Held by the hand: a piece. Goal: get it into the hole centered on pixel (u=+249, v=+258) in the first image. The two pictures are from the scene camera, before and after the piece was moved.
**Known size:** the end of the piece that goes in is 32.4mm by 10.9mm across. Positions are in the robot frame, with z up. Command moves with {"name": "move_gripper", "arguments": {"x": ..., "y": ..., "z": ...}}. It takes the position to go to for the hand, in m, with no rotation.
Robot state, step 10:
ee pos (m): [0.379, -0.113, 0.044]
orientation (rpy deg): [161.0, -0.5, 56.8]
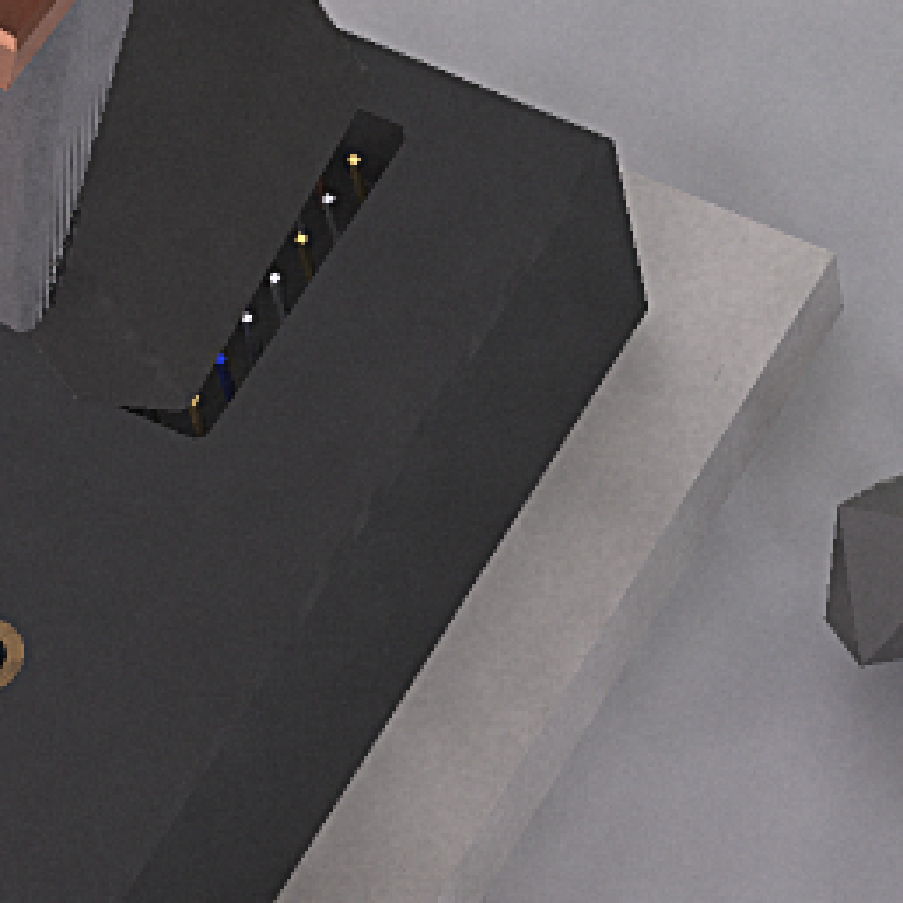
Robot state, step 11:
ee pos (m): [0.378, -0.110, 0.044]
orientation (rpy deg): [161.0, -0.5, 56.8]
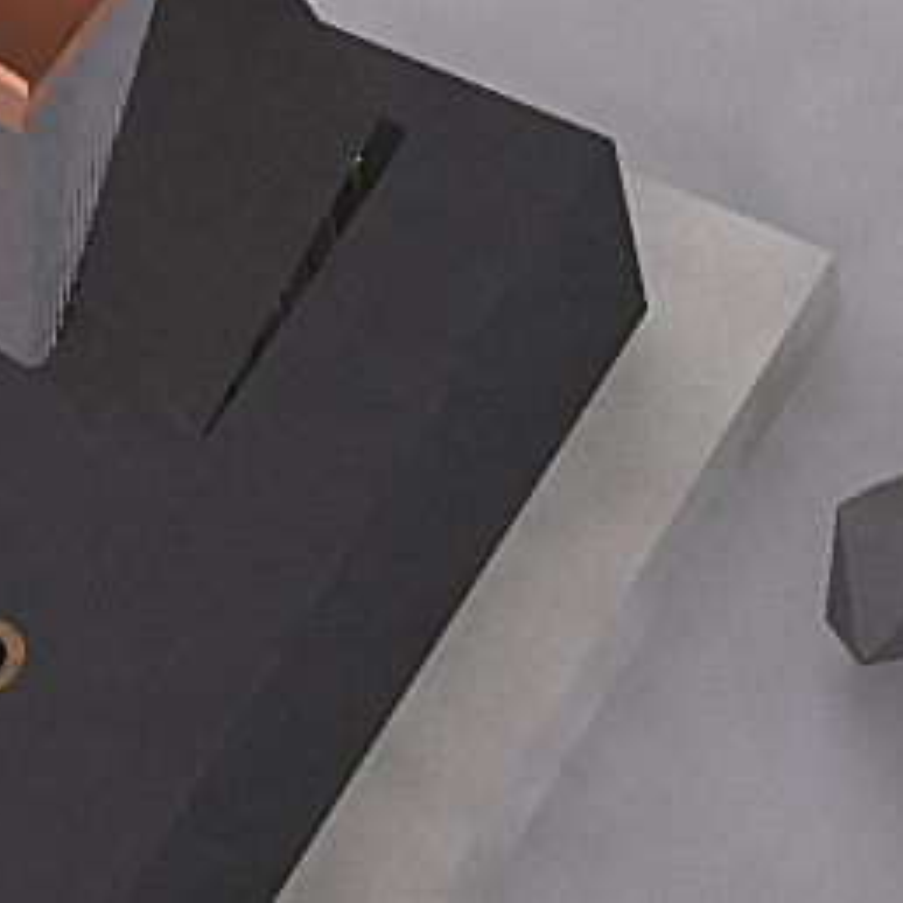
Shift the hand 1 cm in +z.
{"name": "move_gripper", "arguments": {"x": 0.378, "y": -0.110, "z": 0.054}}
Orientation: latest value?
[161.0, -0.5, 56.8]
